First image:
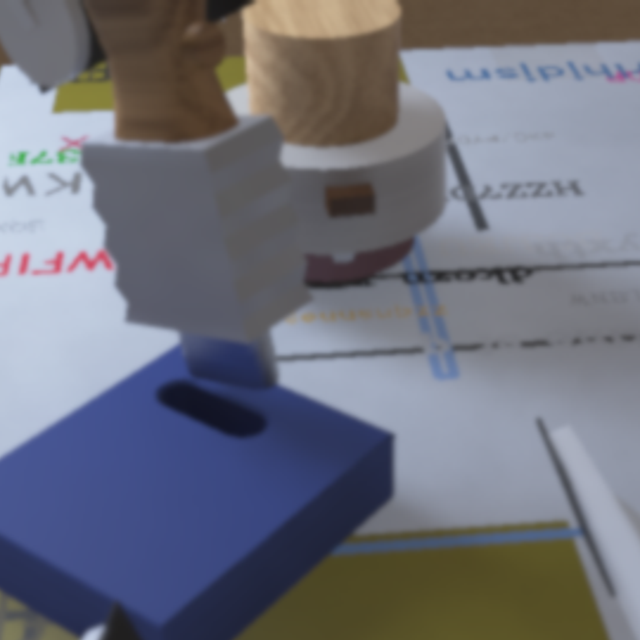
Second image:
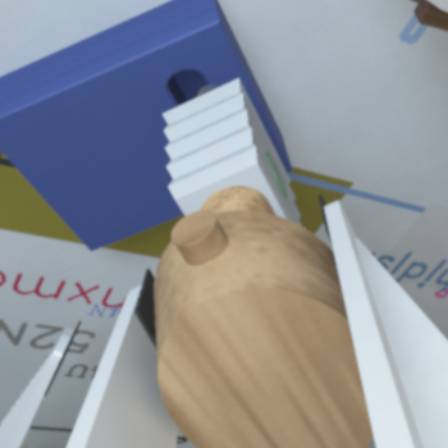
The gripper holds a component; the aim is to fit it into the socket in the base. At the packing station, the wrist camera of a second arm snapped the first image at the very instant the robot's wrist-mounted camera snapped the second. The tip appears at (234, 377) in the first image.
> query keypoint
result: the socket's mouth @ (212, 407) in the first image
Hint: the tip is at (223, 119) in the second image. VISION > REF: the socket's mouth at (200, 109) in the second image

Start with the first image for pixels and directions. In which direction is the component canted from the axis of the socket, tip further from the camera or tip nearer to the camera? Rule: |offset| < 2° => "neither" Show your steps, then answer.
If it were straight, the component would be seen about 57° from end-on
It's seen about 66° from end-on
Its tail end leans 66 - 57 = 9° further from the camera, so its tip points nearer to the camera
Answer: Nearer
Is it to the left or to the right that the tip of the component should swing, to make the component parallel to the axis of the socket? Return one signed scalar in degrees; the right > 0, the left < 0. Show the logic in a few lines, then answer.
Tip at (234, 377)
50 mm back along its center line: (169, 101)
If it were straight, that would be at (210, 111)
The difference has a component of 40.1 px to the left
At about 6.25 px/mm, that's 40.1 / 6.25 = 6.4 mm
Its tail end leans asin(6.4 / 50) = 7° that way, so its tip points to the right
Answer: -7
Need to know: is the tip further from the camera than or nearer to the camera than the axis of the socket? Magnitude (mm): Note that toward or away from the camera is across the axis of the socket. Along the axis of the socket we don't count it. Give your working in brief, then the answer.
The first image: tip at (234, 377), socket at (212, 407)
The second image: tip at (223, 119), socket at (200, 109)
Let g be the gap along the axis, d the offset away from the first image's camera, and s the offset to the right in the first image
s ≈ 4.6 mm
In the first image it looks 5.2 mm out along the axis: 0.82 g + 0.57 d - 0.01 s = 5.2
In the second image it looks 3.6 mm out along the axis: 0.64 g - 0.65 d + 0.4 s = 3.6
Solving: g = 4.9 mm, d = 2.1 mm
Answer: Further, 2.1 mm
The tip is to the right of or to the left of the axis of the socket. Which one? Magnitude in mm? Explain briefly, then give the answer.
Tip at (234, 377), socket at (212, 407)
Gap along the axis ≈ 4.9 mm
Pushed straight in, it lands at (235, 399)
Its miss has a component of 24.3 px to the right
Scale that way ≈ 5.31 px/mm
Offset = 24.3 / 5.31 = 4.6 mm
Answer: Right, 4.6 mm
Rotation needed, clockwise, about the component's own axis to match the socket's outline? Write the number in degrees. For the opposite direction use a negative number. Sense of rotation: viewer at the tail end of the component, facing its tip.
2
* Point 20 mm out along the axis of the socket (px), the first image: (202, 314)
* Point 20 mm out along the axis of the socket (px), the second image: (212, 165)
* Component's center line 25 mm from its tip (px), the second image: (234, 176)
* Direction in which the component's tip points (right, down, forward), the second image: [-0.13, -0.64, 0.76]
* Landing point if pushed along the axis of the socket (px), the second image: (220, 107)
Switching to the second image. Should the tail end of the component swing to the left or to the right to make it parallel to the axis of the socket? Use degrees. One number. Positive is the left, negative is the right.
-1
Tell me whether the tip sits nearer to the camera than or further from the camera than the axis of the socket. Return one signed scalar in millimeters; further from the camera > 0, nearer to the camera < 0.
0.7
